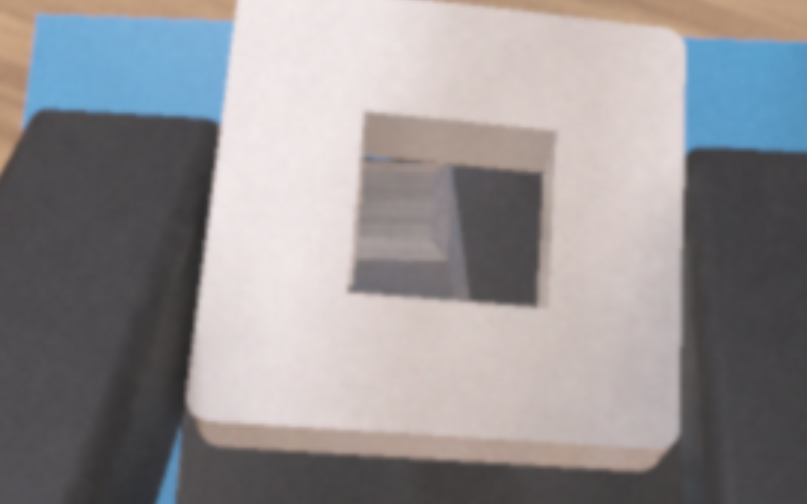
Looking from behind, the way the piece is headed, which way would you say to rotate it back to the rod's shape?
Counterclockwise.
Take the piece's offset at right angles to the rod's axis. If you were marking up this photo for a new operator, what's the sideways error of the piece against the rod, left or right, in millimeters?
Right, 2.6 mm
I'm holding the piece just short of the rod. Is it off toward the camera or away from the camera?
It's off toward the camera.
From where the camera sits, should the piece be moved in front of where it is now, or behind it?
behind
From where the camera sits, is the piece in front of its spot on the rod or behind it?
in front
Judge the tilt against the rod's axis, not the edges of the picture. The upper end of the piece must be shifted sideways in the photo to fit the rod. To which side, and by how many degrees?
Left, 6°
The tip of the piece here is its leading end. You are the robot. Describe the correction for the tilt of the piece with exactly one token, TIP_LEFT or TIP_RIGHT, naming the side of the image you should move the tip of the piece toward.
TIP_RIGHT
